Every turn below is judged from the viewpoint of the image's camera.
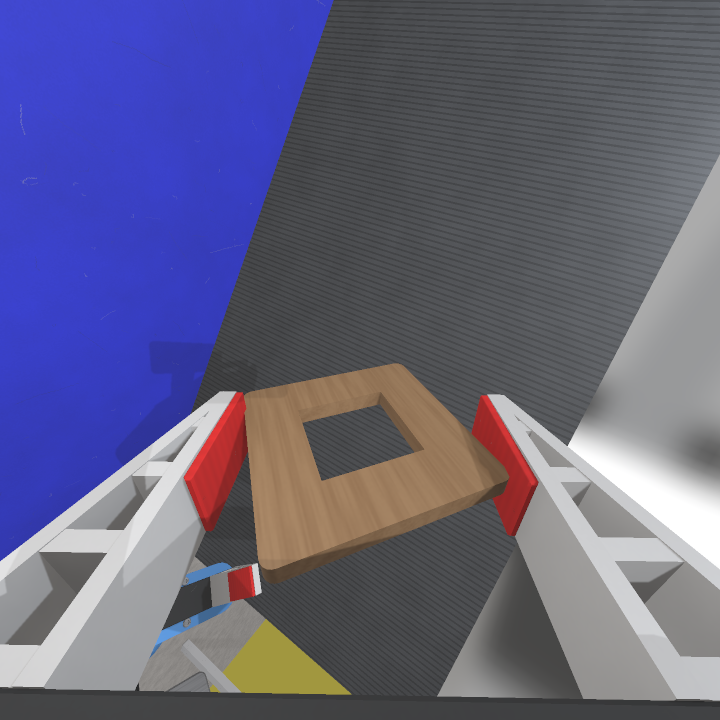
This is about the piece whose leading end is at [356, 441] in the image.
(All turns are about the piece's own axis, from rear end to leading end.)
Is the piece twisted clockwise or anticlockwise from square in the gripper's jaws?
Anticlockwise

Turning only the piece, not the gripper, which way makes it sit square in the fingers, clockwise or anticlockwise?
Clockwise
